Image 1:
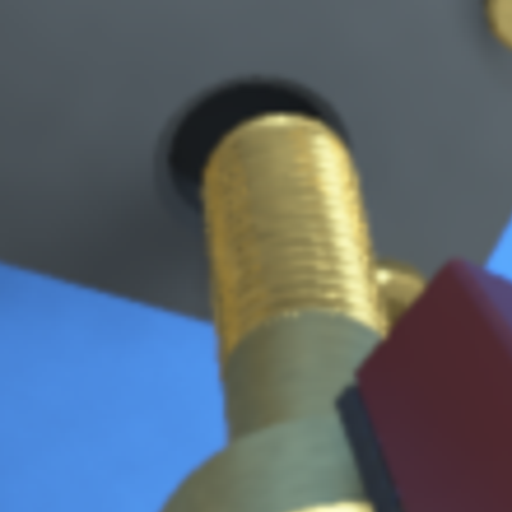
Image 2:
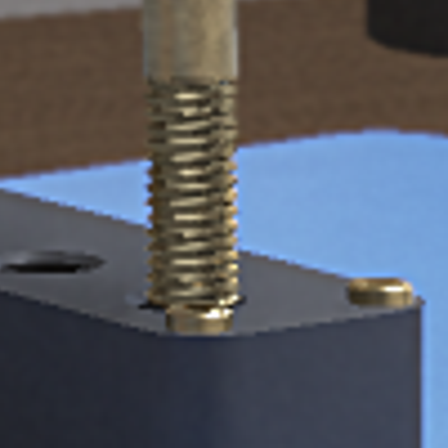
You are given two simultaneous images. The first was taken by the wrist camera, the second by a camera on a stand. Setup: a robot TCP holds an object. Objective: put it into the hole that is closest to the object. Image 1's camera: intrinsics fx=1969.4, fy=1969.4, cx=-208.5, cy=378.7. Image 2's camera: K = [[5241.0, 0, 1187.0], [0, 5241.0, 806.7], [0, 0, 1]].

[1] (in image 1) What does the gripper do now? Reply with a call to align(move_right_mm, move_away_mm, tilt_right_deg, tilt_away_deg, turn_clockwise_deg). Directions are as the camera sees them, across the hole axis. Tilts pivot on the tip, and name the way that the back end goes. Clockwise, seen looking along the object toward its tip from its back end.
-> align(-1.6, -1.3, 0, 0, 0)
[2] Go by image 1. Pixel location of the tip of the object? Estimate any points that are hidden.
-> [277, 178]
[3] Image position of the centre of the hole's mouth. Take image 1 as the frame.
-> [251, 164]
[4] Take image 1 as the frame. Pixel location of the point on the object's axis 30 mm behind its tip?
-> [317, 440]
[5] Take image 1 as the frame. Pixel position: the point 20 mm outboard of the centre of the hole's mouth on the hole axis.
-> [273, 324]
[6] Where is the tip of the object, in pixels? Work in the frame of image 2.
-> [193, 301]
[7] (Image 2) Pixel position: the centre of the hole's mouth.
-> [184, 300]
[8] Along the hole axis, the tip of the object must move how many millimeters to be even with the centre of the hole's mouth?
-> 0.2 mm
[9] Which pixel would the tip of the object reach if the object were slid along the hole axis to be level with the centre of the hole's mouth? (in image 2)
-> [193, 303]
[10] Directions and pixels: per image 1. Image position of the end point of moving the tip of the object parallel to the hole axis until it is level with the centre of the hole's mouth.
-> [277, 177]
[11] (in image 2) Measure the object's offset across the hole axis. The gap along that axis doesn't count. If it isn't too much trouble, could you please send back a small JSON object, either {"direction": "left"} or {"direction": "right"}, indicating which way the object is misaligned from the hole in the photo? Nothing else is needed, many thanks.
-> {"direction": "right"}
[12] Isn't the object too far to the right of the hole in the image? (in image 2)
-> Yes
